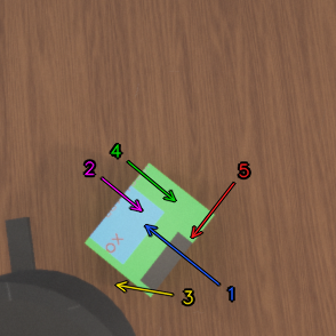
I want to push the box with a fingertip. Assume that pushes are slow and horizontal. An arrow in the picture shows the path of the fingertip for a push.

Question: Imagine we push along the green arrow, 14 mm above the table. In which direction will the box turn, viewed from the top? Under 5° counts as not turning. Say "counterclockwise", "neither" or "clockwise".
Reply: clockwise
